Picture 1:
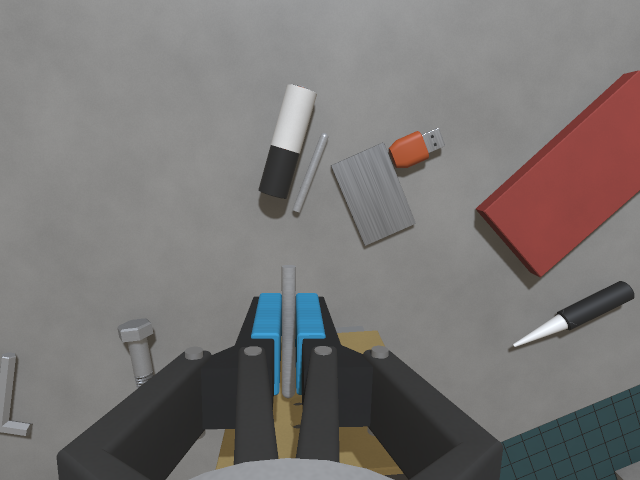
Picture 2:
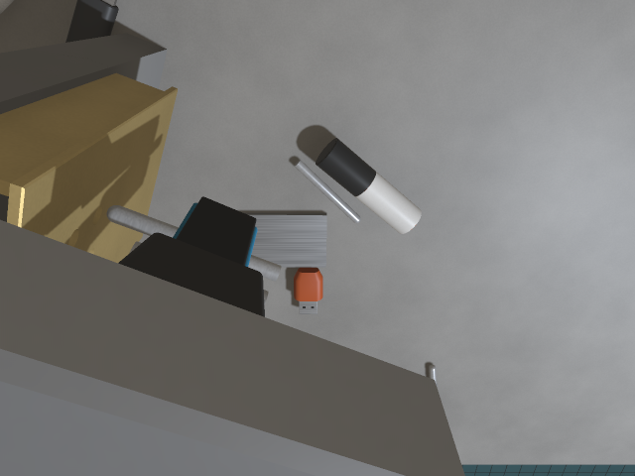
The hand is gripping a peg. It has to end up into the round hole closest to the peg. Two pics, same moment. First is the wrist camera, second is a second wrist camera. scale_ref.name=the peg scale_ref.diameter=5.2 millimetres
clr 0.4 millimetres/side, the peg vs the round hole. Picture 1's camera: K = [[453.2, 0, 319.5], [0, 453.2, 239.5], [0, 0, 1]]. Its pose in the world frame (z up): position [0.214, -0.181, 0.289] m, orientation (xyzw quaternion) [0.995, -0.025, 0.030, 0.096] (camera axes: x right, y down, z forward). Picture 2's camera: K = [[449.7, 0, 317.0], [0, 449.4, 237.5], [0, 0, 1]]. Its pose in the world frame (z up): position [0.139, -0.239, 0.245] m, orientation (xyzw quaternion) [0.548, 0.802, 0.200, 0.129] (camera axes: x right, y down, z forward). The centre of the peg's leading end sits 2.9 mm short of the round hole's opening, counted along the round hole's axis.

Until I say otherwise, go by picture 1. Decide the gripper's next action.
Swing the peg's back end 3° to the left, pivoting on its tip. Move the peg 3.6 mm to the right and 1.6 mm further from the camera. Then slide it straight in.
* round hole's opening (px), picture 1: (298, 401)
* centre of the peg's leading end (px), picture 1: (288, 397)
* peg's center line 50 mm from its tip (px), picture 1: (288, 271)
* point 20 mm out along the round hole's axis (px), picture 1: (295, 353)
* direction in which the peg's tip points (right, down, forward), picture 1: [-0.01, 0.98, 0.17]
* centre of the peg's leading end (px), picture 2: (107, 210)
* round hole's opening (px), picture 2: (97, 215)
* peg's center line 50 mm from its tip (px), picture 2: (272, 271)
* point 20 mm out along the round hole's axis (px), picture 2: (166, 237)
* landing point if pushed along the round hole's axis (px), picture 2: (97, 207)
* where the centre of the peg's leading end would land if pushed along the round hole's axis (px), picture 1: (288, 404)
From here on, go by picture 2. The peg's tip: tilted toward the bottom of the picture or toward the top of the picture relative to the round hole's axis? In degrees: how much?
up, 2°
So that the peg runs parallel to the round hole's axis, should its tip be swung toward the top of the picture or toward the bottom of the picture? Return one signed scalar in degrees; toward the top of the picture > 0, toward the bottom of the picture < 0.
-2
